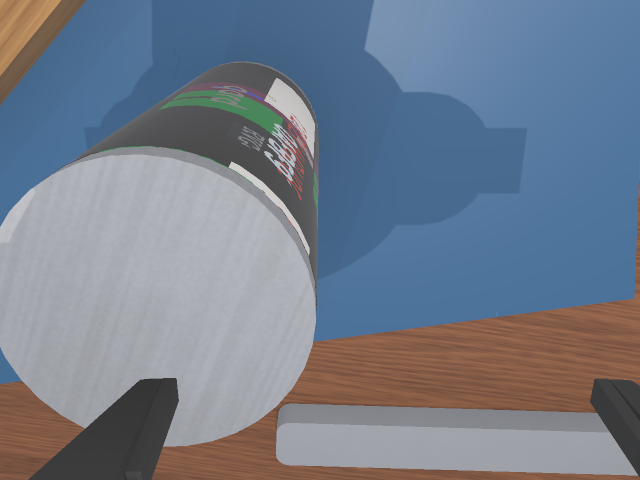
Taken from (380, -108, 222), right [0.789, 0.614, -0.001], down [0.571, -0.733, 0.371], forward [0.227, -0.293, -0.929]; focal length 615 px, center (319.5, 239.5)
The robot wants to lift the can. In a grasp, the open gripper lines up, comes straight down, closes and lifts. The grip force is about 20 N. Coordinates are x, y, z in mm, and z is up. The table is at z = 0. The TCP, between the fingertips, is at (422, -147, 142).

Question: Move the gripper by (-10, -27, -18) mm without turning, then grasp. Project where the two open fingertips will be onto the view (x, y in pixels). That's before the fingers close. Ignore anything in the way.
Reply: (77, 397) and (410, 398)

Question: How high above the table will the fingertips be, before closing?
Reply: 123 mm

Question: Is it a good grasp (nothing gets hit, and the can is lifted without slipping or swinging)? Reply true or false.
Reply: false

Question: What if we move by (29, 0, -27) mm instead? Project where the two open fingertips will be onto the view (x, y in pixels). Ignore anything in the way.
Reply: (323, 382) and (633, 383)
